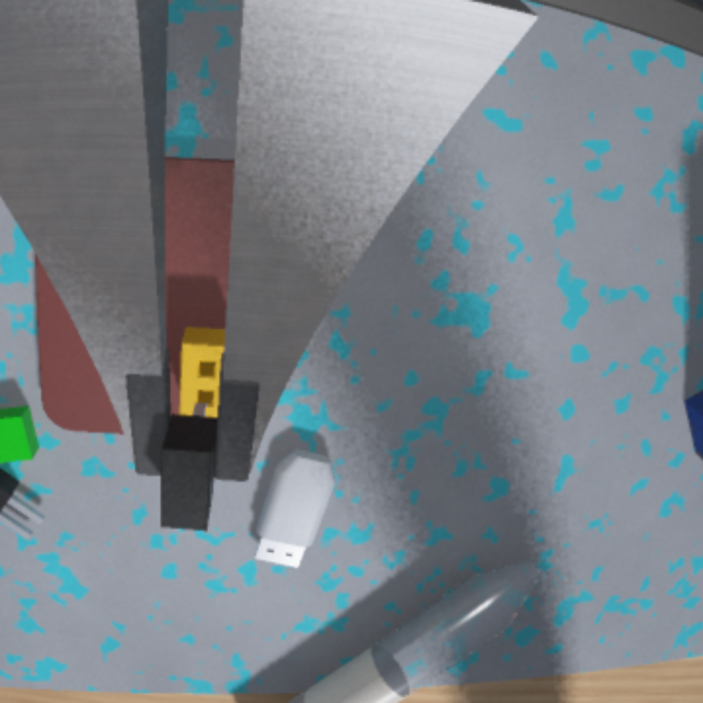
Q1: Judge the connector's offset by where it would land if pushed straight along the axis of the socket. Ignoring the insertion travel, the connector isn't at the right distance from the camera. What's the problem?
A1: It's too close to the camera.
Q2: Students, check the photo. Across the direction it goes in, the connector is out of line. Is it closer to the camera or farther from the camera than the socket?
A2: Closer
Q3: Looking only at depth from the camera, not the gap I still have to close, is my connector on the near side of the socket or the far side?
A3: It's on the near side.
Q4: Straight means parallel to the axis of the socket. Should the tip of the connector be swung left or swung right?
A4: It should be swung left.
